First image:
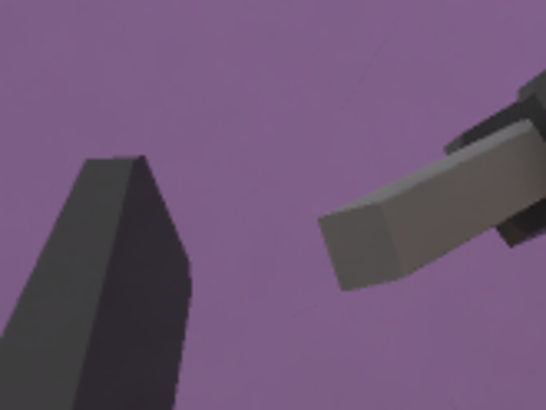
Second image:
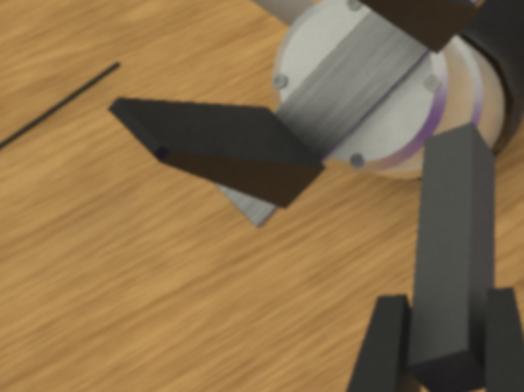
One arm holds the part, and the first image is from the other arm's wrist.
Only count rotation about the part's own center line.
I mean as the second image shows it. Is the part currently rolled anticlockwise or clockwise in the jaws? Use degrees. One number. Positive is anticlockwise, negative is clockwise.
19

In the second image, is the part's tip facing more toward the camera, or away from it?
away

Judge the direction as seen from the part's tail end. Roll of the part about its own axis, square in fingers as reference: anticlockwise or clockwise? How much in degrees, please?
19° anticlockwise

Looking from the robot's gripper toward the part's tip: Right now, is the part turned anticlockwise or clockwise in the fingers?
anticlockwise

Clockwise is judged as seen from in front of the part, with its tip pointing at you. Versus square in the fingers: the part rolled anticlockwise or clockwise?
clockwise
